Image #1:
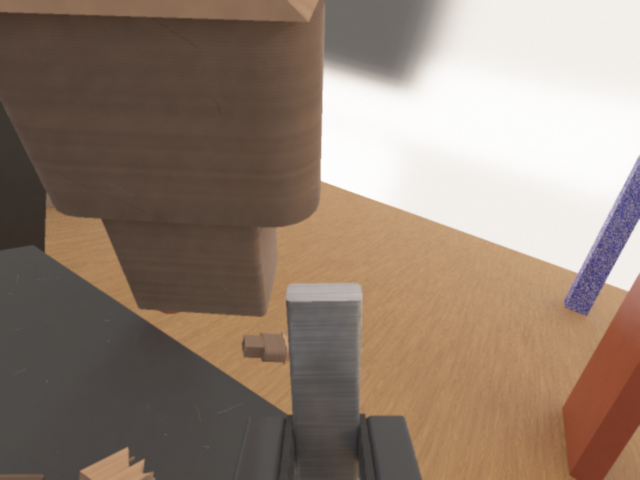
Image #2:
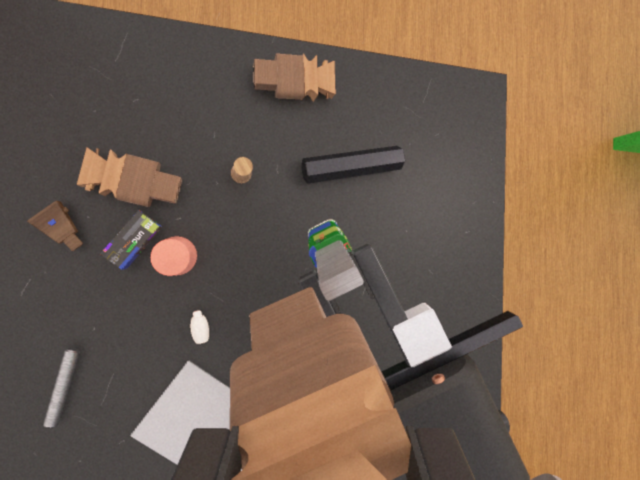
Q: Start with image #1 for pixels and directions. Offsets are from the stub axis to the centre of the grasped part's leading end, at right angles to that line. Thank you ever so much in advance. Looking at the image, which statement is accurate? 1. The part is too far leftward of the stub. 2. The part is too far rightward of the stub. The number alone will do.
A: 1
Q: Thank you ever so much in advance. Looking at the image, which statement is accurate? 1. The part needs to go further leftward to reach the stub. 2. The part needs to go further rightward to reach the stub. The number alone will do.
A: 2
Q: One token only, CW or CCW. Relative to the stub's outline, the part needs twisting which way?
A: CCW
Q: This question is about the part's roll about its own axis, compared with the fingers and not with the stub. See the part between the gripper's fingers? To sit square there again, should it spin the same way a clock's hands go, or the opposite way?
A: It should spin the same way as a clock's hands, by 21°.
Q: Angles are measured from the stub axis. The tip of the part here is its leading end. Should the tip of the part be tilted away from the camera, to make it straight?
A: No
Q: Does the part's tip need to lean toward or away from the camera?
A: It needs to lean toward the camera.
